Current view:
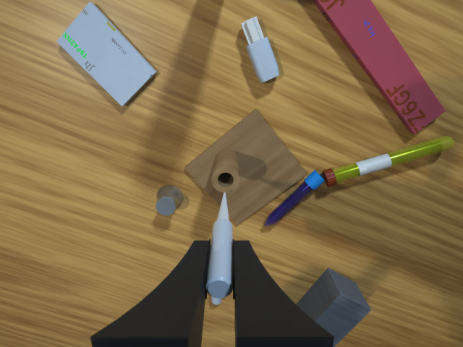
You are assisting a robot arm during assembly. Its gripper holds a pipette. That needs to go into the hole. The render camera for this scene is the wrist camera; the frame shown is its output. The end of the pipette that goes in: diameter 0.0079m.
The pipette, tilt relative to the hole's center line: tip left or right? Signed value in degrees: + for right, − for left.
0

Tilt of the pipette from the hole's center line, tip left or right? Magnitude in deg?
0°

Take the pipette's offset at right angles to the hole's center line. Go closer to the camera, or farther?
Closer.

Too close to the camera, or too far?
Too far.

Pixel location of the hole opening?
(225, 180)

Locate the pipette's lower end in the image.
(224, 193)

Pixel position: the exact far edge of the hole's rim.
(225, 187)

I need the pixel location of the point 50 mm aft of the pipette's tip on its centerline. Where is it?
(222, 233)

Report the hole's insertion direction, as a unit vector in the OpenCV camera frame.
[0.00, -0.35, 0.94]

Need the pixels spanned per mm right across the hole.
1.4

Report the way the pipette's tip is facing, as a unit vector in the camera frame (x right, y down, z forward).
[0.00, -0.35, 0.94]

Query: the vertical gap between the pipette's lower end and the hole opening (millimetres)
7.6 mm

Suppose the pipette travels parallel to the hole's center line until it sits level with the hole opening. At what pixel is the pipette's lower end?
(224, 189)
